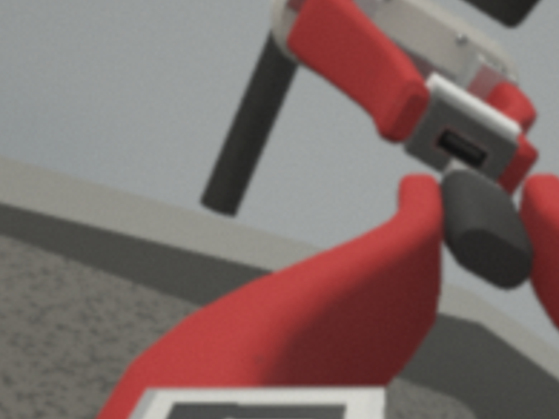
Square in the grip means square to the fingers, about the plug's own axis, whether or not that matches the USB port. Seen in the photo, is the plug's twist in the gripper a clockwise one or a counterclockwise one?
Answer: It's a clockwise twist.
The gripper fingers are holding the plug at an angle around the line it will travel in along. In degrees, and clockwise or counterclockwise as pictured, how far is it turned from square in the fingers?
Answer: 31 degrees, clockwise
